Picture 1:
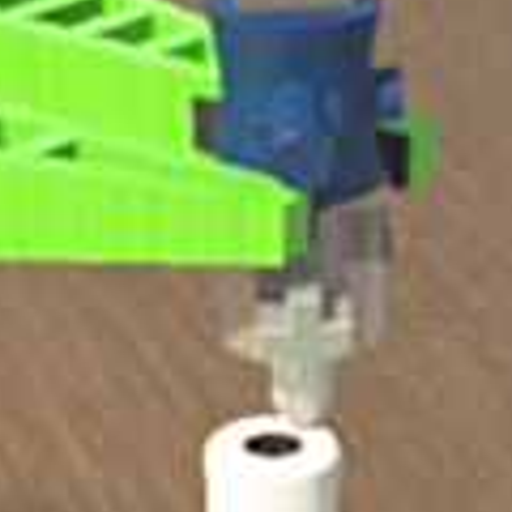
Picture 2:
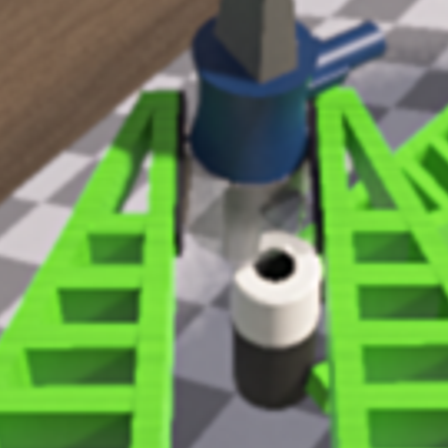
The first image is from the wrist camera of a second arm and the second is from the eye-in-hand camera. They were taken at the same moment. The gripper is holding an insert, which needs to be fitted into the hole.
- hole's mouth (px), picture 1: (273, 445)
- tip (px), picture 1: (302, 412)
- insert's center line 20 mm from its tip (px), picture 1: (297, 188)
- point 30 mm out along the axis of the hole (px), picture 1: (273, 85)
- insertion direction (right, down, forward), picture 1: [0.00, 0.83, 0.56]
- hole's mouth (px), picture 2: (275, 265)
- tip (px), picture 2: (239, 257)
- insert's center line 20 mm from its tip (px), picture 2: (248, 145)
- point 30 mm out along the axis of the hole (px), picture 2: (277, 91)
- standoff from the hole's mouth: 1.3 mm
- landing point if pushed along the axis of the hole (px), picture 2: (240, 263)
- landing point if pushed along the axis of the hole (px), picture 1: (302, 426)

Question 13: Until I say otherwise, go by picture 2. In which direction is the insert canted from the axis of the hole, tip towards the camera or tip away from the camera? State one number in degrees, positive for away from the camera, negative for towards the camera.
0

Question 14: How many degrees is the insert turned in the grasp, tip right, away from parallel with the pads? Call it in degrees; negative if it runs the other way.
-3

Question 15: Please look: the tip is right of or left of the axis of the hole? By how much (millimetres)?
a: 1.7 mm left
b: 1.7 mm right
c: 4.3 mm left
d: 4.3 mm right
c

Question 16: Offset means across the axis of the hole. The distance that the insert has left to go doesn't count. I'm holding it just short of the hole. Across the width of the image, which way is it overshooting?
To the left.

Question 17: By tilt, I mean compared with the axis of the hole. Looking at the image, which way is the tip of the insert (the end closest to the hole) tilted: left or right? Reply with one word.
left

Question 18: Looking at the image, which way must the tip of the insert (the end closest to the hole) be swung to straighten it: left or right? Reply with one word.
right
